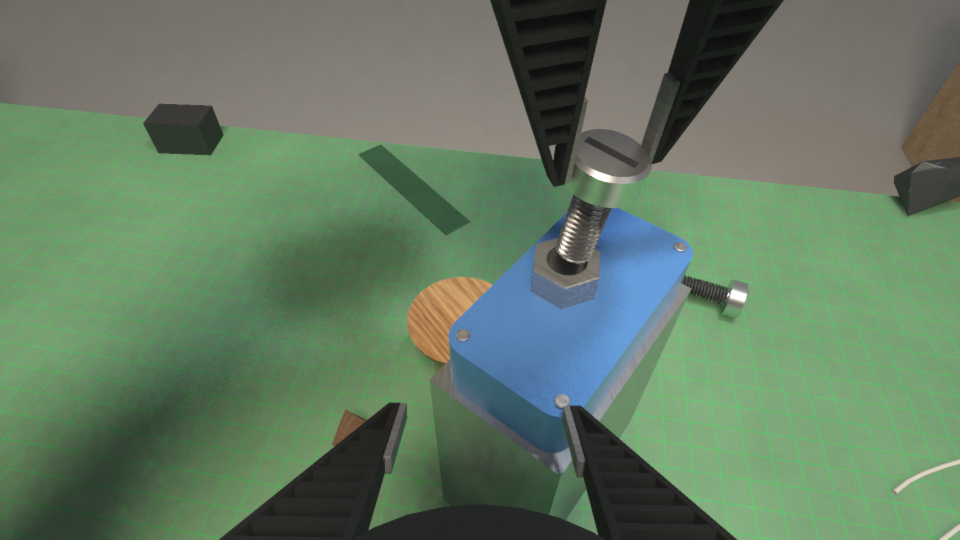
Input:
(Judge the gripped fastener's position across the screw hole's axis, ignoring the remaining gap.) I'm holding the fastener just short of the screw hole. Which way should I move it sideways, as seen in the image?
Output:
Left.

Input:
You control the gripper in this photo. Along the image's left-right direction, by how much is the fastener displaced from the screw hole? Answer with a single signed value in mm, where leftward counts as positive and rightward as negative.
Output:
-1.5 mm

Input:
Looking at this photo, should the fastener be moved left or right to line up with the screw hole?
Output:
It should be moved left.

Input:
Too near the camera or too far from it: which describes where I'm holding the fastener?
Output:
Too far from it.

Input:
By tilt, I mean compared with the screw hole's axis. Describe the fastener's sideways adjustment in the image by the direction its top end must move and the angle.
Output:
Left, 7°

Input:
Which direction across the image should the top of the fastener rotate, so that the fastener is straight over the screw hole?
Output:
Left

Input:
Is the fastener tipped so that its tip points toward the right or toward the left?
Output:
Its tip points toward the left.
